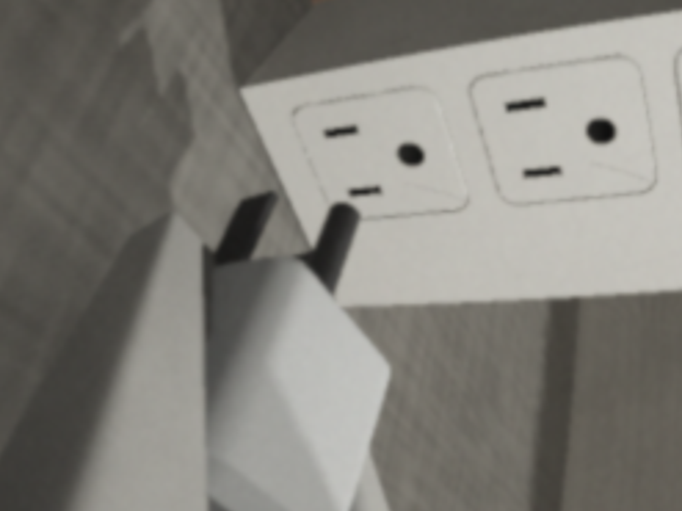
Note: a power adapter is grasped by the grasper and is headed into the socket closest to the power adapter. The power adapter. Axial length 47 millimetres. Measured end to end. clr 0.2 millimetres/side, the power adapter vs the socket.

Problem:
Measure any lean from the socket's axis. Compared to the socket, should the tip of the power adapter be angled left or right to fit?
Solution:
Right.
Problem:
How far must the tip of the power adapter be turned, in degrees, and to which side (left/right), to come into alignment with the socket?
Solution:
5.7 degrees, right
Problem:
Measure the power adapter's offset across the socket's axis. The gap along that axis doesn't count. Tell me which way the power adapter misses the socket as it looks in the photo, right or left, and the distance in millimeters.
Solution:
Left, 4.8 millimeters
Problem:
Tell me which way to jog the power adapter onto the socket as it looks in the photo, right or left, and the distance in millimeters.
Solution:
Right, 4.8 millimeters
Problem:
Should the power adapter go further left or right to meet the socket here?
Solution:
right
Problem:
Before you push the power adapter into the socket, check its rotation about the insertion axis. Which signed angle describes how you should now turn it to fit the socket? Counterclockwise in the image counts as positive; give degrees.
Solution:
-9.3°
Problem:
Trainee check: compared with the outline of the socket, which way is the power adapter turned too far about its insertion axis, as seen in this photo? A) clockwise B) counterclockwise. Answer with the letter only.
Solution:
B
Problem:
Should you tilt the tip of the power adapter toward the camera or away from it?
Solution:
away
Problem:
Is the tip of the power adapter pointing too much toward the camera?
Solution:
Yes
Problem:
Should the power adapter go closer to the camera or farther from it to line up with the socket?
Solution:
Farther
